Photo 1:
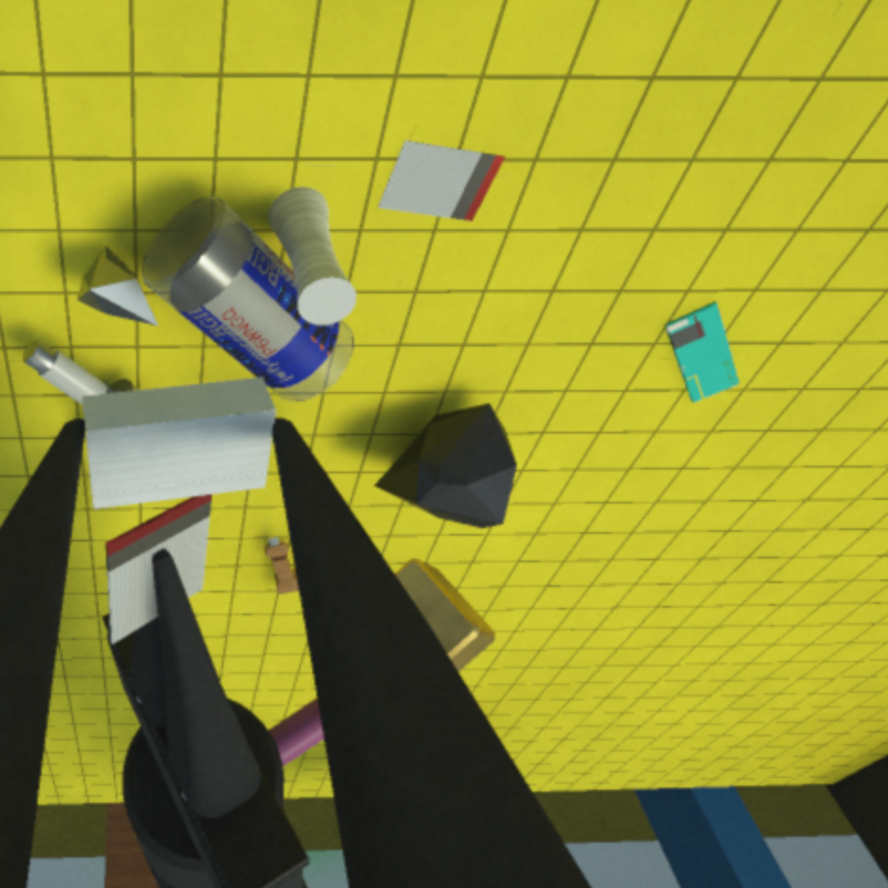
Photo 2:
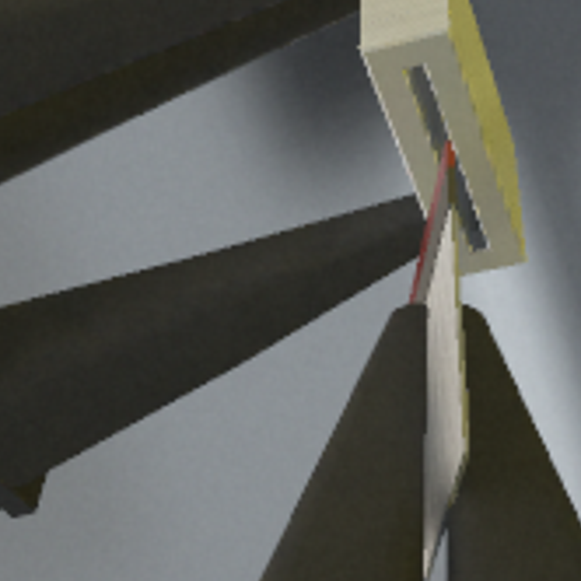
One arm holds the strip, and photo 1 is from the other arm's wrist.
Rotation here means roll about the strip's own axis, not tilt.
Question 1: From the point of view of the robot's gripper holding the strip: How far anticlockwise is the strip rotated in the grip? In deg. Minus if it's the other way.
-8
